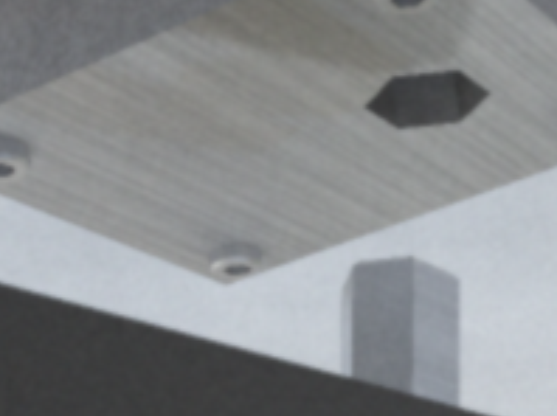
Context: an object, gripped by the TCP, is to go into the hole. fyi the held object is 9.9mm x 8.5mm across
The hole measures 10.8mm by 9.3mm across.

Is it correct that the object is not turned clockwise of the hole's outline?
Yes
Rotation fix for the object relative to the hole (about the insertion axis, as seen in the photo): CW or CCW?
CW
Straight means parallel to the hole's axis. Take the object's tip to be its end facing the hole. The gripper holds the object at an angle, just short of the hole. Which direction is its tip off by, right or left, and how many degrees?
Right, 9 degrees
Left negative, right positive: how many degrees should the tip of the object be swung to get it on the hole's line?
-9°
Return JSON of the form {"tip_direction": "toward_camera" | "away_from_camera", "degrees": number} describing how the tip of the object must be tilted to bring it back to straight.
{"tip_direction": "toward_camera", "degrees": 3}
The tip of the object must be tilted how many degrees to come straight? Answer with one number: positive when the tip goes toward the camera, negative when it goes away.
+3°
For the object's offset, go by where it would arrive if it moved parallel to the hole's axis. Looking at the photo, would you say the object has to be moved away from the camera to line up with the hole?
Yes
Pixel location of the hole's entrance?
x=427, y=100
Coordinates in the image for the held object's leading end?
x=400, y=277
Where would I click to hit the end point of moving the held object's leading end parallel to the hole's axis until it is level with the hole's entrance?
x=371, y=88
